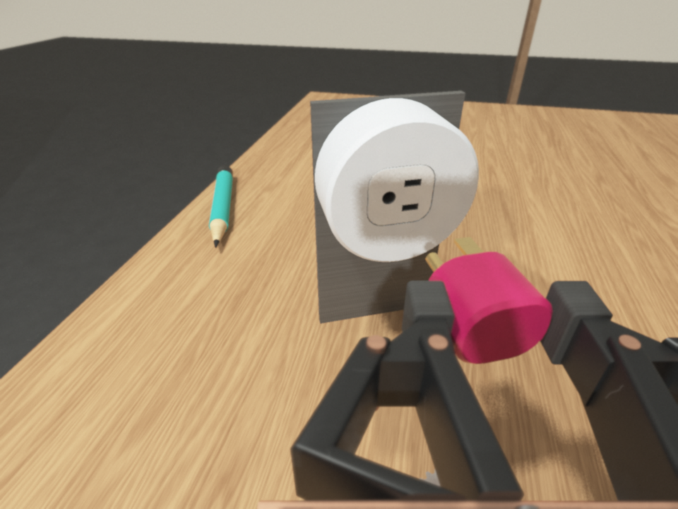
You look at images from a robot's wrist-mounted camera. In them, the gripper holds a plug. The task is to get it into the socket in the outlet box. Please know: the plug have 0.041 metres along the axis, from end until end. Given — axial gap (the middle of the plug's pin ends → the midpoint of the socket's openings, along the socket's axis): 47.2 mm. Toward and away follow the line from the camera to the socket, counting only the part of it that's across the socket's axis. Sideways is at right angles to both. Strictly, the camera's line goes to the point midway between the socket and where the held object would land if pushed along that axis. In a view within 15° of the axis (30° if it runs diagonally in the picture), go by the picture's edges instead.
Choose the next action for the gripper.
It's lined up and straight, so slide it straight in.
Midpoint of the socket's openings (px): (401, 196)
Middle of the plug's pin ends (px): (445, 254)
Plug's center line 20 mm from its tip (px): (471, 289)
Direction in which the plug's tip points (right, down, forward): [-0.23, -0.57, 0.79]
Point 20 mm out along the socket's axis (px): (417, 218)
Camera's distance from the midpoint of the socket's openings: 19.5 cm
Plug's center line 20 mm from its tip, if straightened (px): (471, 289)
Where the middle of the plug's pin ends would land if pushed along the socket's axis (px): (401, 196)
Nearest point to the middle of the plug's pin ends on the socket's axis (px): (444, 255)
